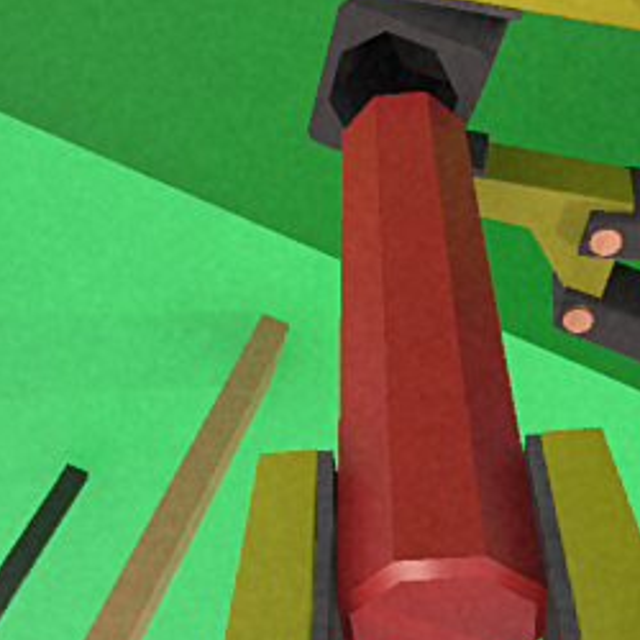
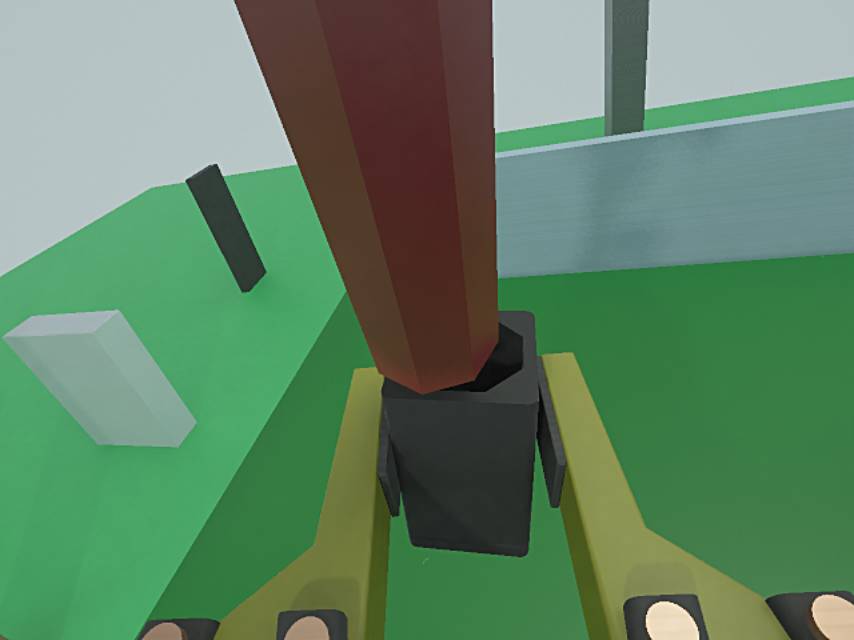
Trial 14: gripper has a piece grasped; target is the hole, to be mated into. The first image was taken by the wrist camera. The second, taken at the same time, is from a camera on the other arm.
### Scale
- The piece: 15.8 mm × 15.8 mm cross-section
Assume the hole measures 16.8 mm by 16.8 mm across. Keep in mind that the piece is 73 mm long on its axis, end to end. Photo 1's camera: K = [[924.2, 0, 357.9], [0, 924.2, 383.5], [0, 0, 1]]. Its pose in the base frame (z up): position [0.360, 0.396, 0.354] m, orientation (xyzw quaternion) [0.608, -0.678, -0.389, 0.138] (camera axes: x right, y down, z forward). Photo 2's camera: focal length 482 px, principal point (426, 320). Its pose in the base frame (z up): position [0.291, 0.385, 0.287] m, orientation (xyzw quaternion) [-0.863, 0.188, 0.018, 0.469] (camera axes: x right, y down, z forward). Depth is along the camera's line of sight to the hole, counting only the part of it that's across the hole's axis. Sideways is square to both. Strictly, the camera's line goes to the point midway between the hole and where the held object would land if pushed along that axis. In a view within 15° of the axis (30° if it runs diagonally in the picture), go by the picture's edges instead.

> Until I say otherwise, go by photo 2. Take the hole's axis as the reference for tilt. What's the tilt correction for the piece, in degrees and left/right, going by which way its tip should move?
3° left

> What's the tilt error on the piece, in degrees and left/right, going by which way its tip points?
3° right

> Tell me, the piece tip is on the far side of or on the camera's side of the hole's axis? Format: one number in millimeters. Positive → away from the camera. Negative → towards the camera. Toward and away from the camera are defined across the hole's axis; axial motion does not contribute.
-3

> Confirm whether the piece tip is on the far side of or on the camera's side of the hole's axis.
Camera's side

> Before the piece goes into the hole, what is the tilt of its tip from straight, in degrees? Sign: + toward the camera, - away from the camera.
-16°

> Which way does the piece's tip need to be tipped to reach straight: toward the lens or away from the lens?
Toward the lens, by 16°.

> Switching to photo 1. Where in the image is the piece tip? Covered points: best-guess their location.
(403, 146)

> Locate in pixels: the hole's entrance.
(392, 99)

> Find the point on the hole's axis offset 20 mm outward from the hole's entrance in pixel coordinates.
(351, 163)

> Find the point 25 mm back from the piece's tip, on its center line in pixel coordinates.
(412, 257)

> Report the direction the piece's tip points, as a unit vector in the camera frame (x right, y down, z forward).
[-0.01, -0.69, 0.72]

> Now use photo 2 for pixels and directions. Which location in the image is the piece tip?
(433, 341)

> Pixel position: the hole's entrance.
(463, 350)

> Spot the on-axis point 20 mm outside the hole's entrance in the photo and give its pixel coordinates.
(456, 220)

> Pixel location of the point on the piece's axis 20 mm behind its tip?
(410, 226)

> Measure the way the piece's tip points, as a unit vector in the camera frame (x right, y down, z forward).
[0.13, 0.61, 0.78]

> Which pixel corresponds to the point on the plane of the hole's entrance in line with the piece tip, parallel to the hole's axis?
(436, 367)

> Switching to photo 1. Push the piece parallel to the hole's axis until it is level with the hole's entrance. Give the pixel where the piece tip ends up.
(411, 132)

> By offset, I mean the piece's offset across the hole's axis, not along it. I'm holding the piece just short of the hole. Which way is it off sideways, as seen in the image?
Right.
